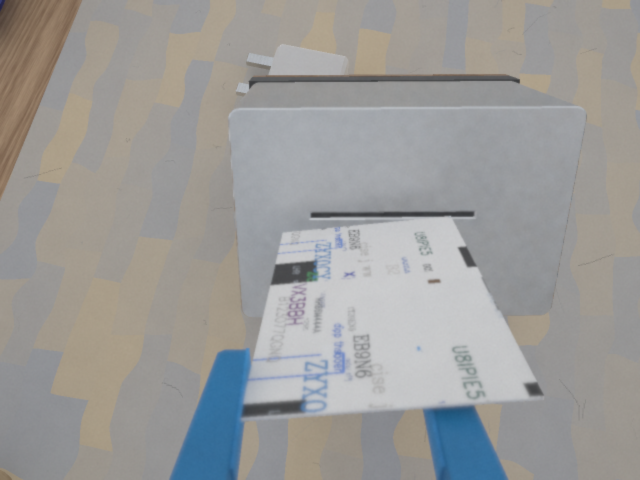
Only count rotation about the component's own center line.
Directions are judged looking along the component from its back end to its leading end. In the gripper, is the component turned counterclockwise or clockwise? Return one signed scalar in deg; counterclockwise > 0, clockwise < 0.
+6.5
